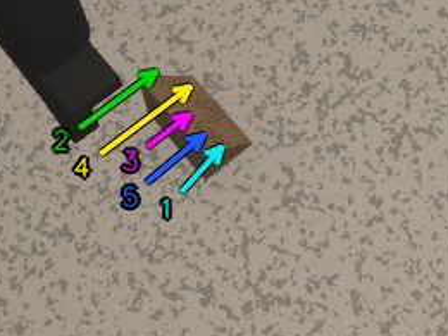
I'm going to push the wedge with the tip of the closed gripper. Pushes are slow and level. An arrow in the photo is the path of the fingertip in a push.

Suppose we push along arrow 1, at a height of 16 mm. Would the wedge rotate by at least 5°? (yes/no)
yes
